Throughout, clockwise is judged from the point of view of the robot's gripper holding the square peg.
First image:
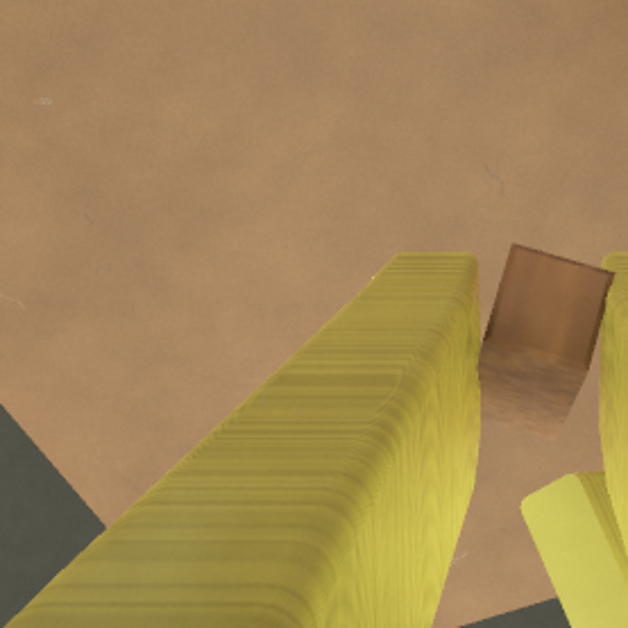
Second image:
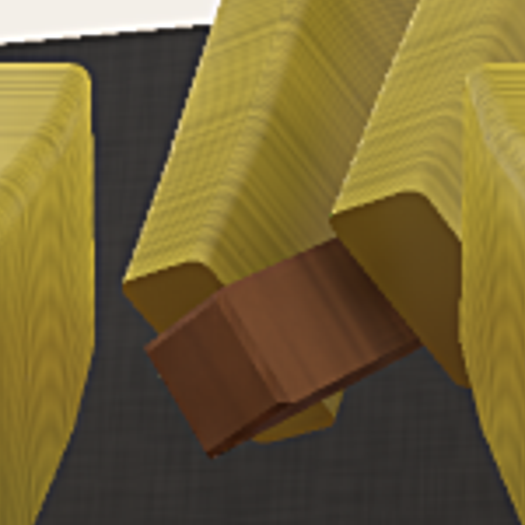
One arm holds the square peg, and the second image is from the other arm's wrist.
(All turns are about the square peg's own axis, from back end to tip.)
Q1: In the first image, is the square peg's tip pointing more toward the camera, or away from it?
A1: away

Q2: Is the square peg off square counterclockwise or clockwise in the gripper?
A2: clockwise

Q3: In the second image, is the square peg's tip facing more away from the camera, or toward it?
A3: toward

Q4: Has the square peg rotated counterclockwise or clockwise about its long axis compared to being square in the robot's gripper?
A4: clockwise
